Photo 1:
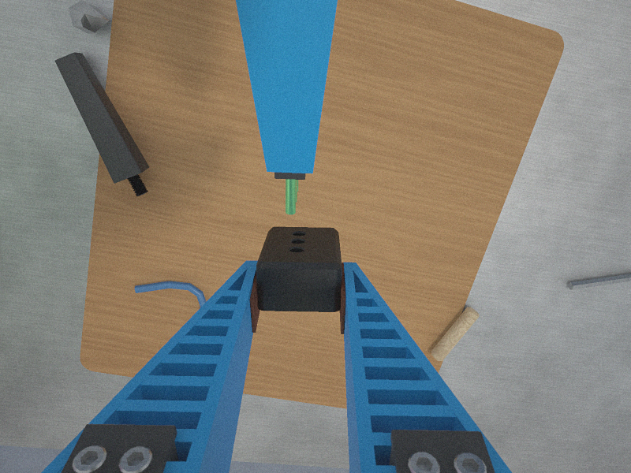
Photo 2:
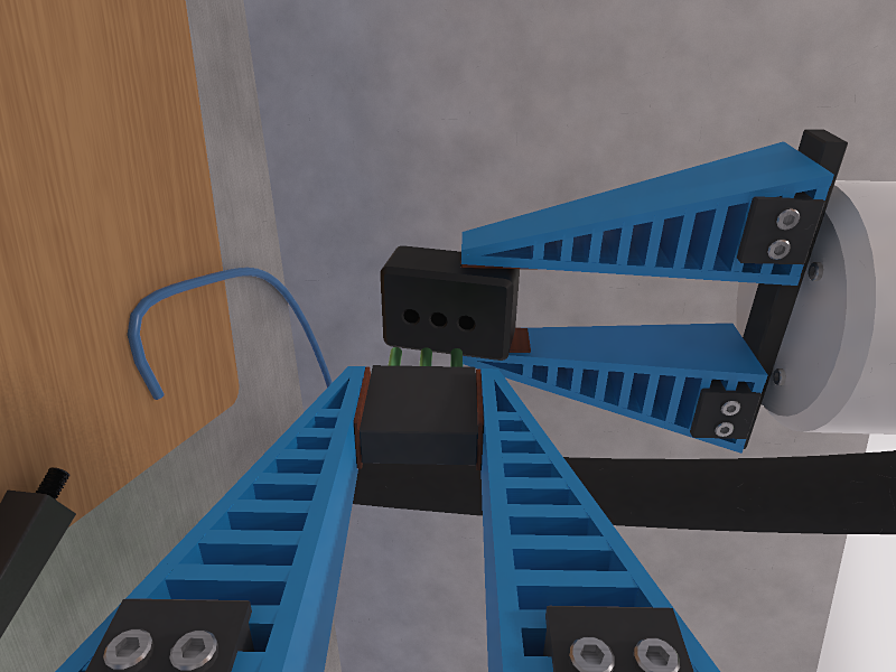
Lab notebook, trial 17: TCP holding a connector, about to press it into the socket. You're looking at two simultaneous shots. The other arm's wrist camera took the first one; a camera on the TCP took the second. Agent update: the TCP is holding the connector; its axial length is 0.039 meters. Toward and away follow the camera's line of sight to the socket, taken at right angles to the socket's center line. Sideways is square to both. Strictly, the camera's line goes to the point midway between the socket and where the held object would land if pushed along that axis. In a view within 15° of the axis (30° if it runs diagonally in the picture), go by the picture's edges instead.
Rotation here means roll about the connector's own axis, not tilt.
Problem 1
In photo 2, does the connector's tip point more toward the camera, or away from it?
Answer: away
